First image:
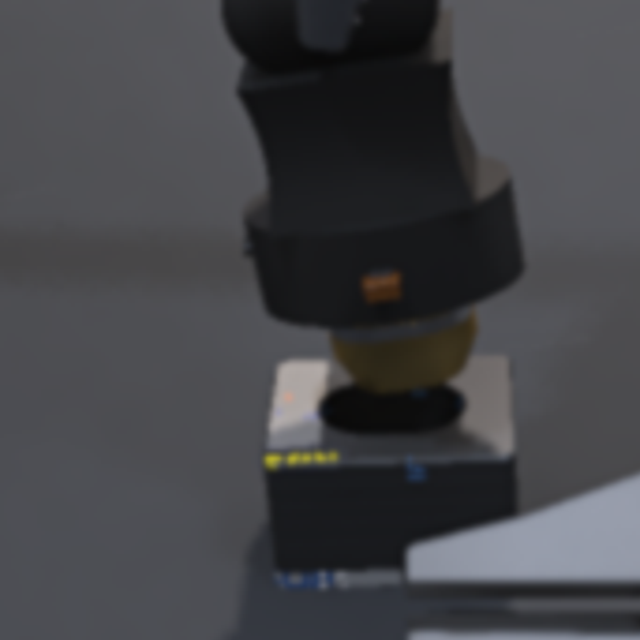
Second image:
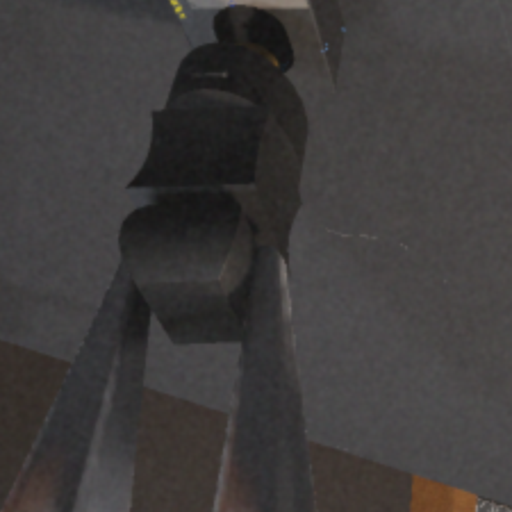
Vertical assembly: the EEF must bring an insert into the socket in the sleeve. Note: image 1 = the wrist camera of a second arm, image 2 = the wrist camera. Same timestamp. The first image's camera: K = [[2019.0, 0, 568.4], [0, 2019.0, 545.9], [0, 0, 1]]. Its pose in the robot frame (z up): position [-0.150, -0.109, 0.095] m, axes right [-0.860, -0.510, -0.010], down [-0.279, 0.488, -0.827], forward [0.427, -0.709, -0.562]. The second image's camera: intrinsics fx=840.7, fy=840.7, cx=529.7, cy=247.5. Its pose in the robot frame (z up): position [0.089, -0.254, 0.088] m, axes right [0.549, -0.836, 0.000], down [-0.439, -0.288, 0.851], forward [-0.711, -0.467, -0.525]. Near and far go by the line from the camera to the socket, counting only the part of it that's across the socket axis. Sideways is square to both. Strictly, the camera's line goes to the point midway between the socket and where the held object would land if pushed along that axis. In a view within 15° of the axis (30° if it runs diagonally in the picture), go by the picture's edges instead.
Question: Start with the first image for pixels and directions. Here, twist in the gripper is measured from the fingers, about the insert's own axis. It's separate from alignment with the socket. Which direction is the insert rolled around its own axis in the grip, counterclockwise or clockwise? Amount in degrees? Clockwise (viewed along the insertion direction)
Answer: 0°
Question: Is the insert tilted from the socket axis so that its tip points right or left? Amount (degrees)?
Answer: Right, 7°
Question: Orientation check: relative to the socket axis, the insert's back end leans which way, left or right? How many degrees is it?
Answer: Left, 7°
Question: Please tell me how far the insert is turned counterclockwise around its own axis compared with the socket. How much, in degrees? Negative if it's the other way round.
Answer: 0
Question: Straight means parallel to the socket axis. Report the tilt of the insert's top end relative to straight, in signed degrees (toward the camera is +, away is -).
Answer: -3°
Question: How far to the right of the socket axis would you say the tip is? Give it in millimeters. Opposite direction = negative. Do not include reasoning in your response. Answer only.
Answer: 2.5
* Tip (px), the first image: [411, 370]
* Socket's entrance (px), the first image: [391, 406]
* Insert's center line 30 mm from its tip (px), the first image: [362, 120]
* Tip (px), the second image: [253, 71]
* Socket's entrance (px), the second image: [254, 42]
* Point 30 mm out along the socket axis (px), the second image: [222, 178]
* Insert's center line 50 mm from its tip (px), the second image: [197, 302]
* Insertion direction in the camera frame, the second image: [0.00, -0.85, 0.52]
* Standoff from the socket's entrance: 4.7 mm
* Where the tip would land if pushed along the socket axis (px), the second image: [257, 52]
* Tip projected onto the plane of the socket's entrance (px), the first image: [413, 406]
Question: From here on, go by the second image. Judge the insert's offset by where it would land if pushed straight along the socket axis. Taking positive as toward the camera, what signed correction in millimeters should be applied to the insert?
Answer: +2.3 mm
